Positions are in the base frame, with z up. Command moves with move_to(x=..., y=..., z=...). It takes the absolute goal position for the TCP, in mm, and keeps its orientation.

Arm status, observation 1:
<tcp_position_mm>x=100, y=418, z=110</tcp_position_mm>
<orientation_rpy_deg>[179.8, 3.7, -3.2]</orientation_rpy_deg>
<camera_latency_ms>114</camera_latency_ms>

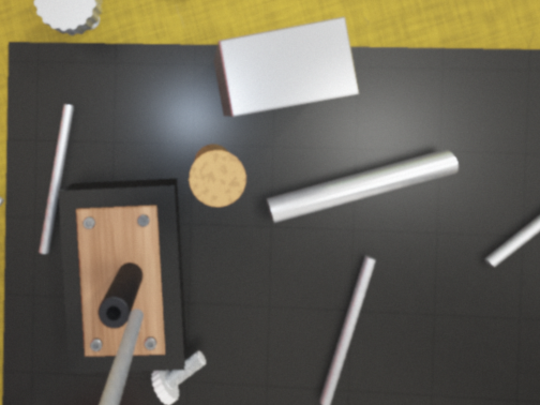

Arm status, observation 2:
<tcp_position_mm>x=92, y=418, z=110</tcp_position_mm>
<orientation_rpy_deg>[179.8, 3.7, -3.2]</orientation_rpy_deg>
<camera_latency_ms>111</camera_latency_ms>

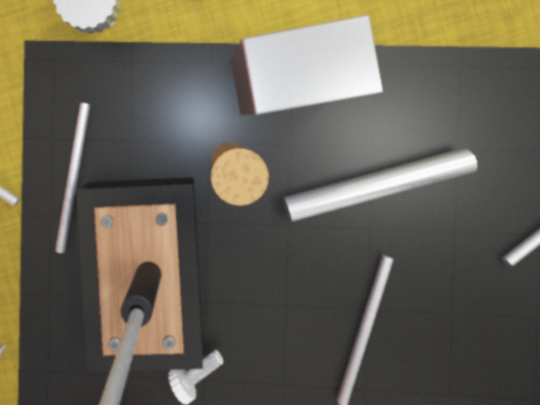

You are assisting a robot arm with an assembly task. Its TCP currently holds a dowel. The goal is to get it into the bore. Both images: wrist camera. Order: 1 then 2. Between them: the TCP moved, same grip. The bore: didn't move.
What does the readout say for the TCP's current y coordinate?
418 mm
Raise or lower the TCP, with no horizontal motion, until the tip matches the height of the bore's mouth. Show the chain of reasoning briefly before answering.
Now at x=92, y=418, z=110
Move by x=0, y=0, z=-1
x: 92 + 0 = 92
y: 418 + 0 = 418
z: 110 - 1 = 109
=> move_to(x=92, y=418, z=109)
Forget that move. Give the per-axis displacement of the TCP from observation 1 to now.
x=-8, y=0, z=0
